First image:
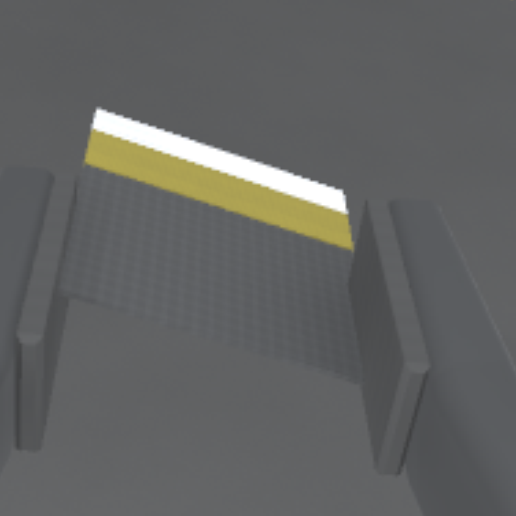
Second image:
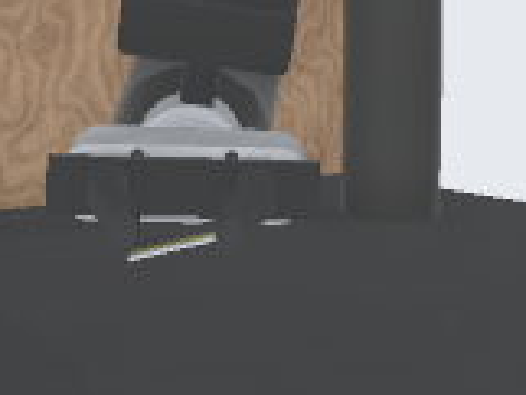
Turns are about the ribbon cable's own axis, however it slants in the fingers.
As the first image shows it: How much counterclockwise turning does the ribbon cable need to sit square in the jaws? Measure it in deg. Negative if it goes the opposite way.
15.4
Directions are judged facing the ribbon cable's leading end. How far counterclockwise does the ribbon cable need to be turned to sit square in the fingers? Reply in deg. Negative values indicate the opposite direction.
-15.4
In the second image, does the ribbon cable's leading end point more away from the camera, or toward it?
toward
